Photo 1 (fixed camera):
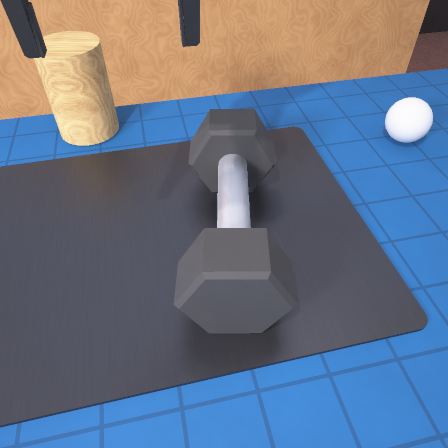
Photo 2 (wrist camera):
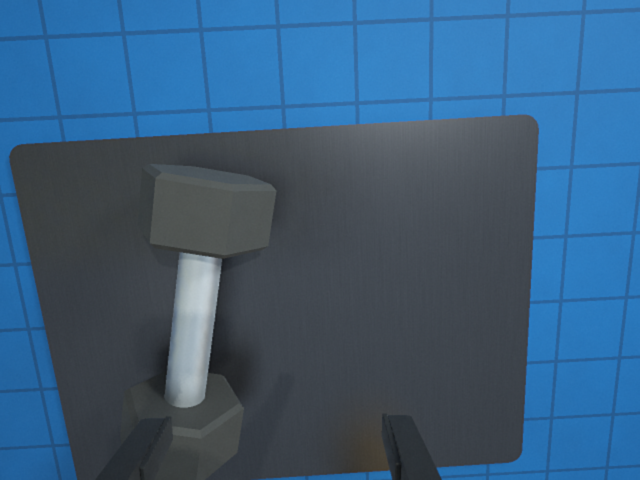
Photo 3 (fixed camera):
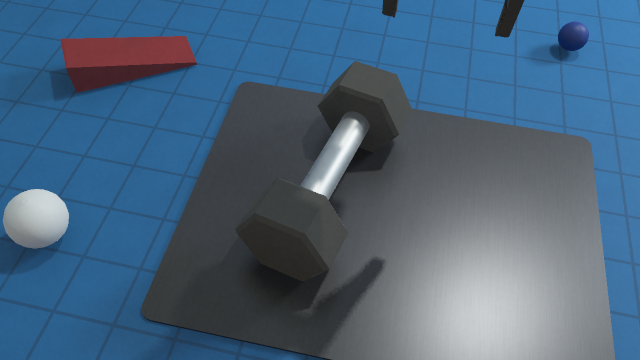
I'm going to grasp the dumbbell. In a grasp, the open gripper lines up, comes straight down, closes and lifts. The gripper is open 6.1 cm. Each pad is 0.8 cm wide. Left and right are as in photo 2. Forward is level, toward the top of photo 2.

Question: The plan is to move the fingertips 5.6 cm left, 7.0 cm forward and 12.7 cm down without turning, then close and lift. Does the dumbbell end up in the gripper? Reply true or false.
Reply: false

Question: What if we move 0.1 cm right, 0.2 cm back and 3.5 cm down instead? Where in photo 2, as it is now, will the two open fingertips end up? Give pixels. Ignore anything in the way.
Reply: [204, 373] and [369, 371]

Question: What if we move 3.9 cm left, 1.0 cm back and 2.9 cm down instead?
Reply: [91, 403] and [262, 401]
